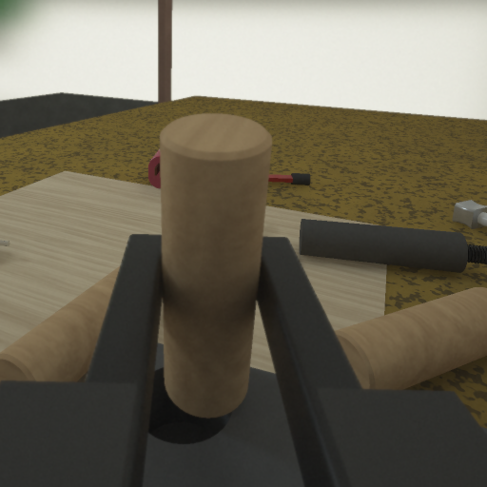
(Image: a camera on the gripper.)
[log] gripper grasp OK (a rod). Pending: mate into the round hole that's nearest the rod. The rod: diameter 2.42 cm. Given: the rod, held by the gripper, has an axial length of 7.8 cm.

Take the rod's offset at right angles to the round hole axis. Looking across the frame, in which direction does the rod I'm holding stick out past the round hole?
To the right.
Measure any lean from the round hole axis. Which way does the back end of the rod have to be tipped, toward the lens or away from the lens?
Away from the lens
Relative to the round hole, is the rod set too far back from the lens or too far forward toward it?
Too far back from the lens, 5.4 mm.
